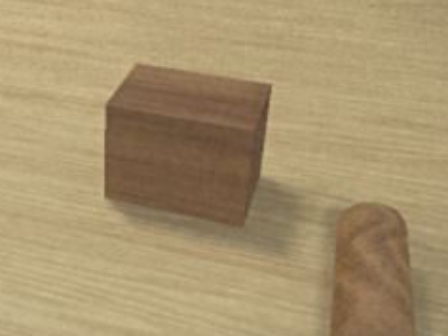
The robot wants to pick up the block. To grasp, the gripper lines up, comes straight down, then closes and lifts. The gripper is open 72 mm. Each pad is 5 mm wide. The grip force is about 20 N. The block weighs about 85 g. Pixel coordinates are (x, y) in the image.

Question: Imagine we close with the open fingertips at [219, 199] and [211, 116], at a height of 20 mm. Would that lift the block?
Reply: Yes
